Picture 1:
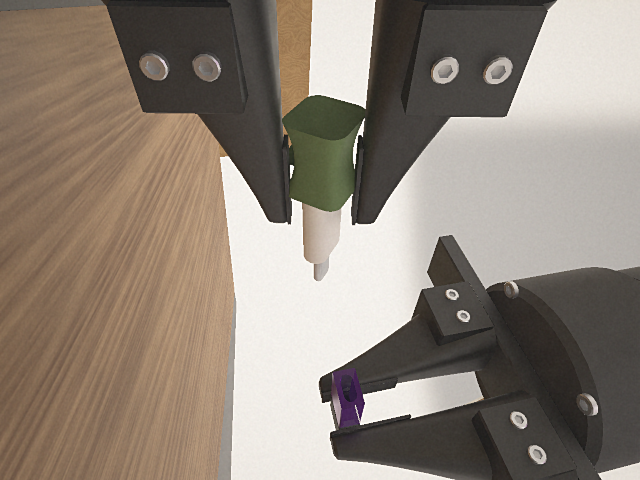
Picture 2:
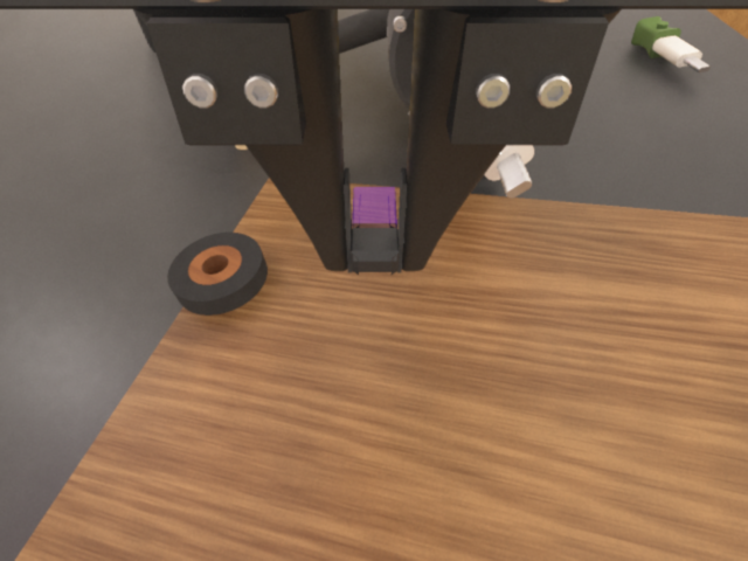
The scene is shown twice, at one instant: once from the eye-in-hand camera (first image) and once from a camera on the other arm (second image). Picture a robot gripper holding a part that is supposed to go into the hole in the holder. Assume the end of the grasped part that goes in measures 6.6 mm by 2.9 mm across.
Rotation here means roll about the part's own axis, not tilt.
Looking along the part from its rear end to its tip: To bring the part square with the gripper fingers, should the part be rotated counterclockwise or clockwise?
counterclockwise
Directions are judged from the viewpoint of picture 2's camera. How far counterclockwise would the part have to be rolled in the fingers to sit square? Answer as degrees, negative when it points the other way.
-28
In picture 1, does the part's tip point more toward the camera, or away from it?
away
